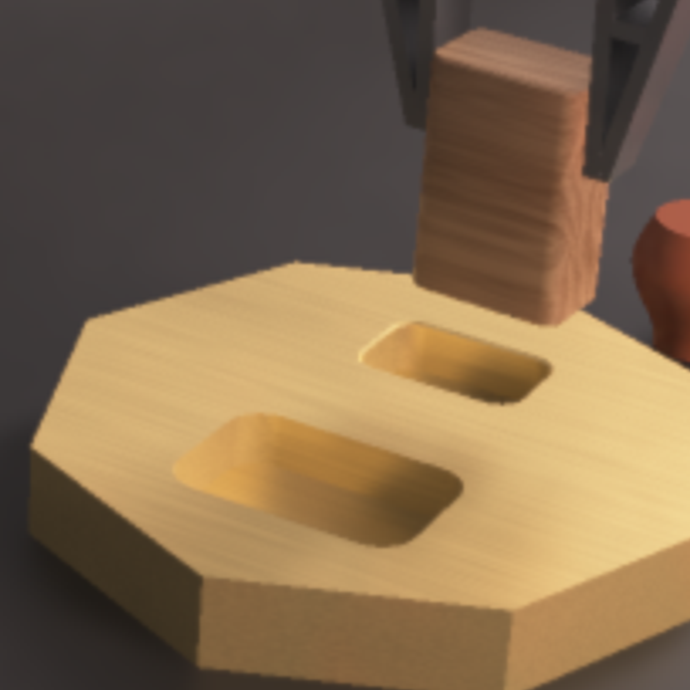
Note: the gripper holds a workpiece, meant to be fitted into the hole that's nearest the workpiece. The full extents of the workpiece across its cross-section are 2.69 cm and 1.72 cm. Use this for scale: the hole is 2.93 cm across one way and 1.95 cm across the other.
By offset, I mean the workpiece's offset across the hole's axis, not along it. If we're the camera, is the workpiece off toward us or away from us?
toward us

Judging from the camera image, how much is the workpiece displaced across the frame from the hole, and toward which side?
7 mm toward the right
